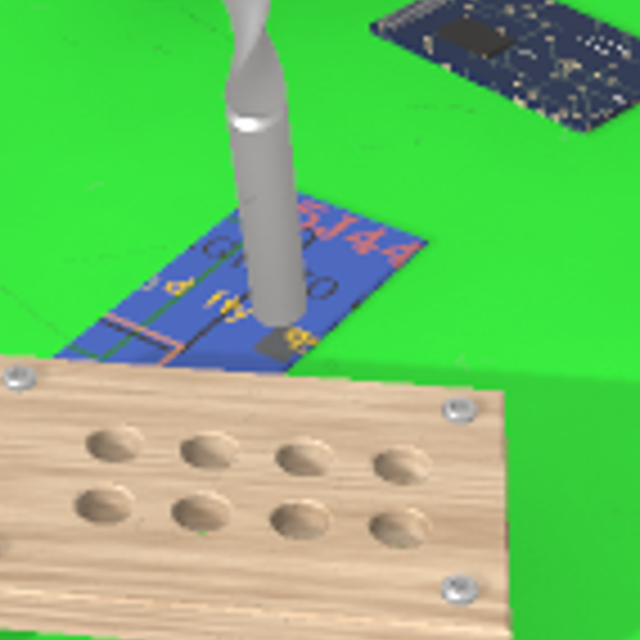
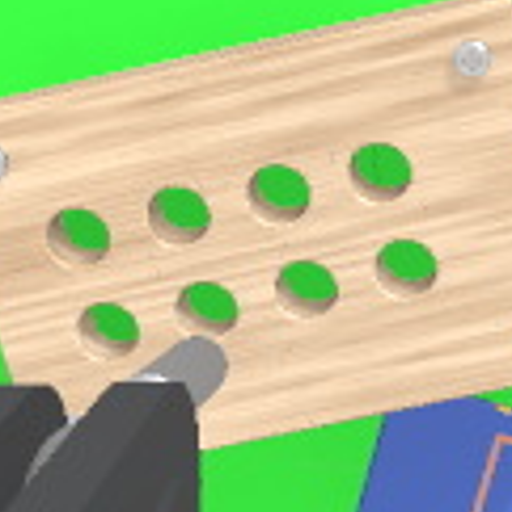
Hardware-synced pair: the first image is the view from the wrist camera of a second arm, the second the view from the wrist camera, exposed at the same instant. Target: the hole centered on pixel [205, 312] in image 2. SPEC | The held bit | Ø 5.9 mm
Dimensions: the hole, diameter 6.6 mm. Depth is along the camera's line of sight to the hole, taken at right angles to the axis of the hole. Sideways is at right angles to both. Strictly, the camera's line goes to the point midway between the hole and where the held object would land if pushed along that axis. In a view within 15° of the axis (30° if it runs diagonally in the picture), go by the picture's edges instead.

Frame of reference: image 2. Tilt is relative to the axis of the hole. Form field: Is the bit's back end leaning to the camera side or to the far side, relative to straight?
The back end leans 16° to the camera side.
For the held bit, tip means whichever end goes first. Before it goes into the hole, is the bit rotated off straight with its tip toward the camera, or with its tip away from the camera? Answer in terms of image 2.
It's rotated with its tip away from the camera.
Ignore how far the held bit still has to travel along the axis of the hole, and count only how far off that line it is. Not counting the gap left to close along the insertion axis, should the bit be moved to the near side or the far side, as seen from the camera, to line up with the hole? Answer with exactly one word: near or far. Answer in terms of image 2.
far
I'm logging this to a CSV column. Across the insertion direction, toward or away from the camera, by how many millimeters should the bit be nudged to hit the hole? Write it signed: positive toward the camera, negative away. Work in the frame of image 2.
-4.2
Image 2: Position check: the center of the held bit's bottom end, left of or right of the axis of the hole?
Right
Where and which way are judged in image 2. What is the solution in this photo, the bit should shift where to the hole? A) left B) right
A
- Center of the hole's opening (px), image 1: [305, 457]
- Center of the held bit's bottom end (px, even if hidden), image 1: [280, 309]
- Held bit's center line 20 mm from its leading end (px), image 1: [264, 171]
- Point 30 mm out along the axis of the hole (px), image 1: [329, 228]
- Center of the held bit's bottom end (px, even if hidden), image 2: [197, 365]
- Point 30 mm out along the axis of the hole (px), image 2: [134, 430]
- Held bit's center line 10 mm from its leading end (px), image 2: [181, 379]
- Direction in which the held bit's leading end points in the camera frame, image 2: [-0.08, 0.02, 1.00]
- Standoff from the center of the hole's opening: 20.7 mm
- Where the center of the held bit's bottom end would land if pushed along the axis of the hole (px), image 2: [240, 289]
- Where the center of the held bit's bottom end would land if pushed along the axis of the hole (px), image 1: [267, 463]
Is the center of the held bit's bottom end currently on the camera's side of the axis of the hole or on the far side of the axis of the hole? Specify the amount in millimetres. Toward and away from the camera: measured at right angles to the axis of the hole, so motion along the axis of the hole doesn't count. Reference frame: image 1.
1.7 mm to the camera's side
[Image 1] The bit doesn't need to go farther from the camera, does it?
Yes, it does.
